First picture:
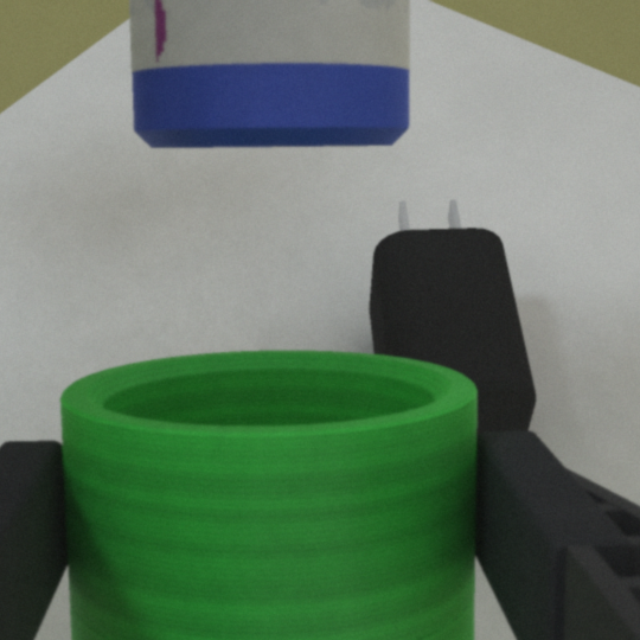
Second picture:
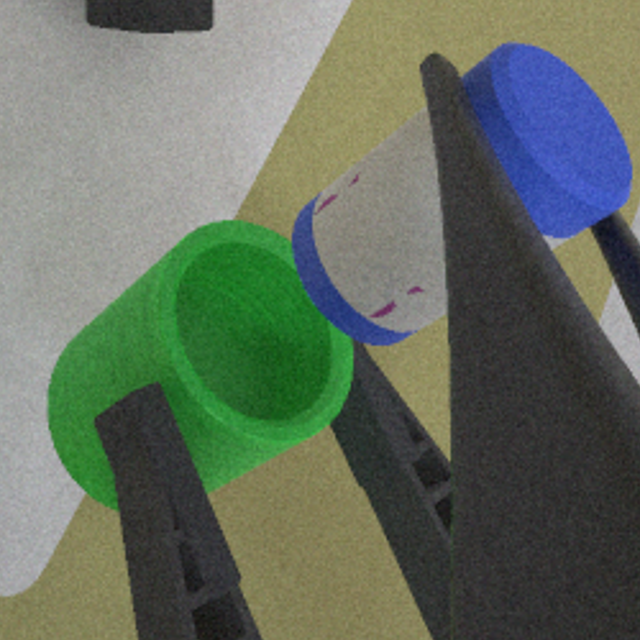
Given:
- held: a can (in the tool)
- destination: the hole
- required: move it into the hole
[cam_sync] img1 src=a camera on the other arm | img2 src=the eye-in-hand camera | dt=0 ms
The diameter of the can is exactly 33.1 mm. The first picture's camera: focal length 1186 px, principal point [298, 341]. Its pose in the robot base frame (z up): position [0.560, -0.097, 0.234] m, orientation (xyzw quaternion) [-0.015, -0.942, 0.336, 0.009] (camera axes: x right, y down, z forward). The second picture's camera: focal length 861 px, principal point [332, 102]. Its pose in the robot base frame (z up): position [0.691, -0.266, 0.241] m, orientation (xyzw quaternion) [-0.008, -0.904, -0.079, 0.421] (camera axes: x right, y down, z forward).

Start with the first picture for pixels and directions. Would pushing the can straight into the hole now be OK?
Yes. It's lined up and straight, so slide it straight in.
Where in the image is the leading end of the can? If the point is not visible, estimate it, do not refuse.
[271, 146]
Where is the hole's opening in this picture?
[269, 384]
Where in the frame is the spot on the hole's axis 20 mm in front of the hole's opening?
[266, 225]
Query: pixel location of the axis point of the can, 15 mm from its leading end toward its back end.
[270, 19]
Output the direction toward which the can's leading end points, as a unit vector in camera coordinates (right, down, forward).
[0.01, 0.99, 0.16]
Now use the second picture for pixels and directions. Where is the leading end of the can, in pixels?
[352, 271]
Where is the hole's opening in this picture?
[263, 322]
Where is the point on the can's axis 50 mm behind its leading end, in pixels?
[534, 142]
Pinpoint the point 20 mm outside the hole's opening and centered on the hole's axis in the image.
[316, 284]
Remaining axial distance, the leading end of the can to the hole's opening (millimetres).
29.6 mm
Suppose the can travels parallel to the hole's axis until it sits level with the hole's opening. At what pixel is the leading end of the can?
[269, 330]
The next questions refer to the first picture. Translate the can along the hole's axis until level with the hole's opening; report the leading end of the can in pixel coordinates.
[276, 387]
